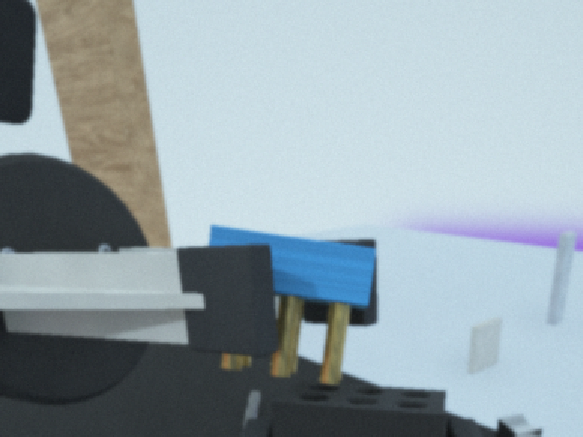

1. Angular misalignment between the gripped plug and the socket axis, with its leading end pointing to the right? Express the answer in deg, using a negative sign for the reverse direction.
-7
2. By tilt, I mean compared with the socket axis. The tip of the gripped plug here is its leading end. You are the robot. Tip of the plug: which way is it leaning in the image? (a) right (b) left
b
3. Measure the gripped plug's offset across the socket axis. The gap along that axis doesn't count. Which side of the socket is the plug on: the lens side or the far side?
the far side
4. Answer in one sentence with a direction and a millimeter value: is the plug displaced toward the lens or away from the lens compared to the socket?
It is displaced 4 mm away from the lens.
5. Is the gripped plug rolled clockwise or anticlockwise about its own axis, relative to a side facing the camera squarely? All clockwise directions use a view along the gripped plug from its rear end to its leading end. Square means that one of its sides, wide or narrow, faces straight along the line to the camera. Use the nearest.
Clockwise
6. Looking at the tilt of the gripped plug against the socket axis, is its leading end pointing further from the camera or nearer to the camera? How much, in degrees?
Nearer, 5 degrees
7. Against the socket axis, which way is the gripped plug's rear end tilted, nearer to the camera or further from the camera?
Further
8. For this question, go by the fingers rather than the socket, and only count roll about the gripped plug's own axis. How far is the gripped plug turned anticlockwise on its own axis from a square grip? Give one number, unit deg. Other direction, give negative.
31
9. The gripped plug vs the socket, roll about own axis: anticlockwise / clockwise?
Anticlockwise
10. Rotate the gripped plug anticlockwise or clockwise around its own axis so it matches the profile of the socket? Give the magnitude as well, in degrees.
Clockwise, 9 degrees
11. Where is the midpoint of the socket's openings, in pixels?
[365, 396]
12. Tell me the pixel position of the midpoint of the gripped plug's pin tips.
[283, 373]
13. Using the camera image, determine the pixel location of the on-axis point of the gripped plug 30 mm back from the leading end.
[298, 251]
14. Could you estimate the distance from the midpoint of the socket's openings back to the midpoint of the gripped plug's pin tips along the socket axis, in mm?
4 mm
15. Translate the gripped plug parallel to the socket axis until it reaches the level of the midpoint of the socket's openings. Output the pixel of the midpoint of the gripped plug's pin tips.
[283, 390]
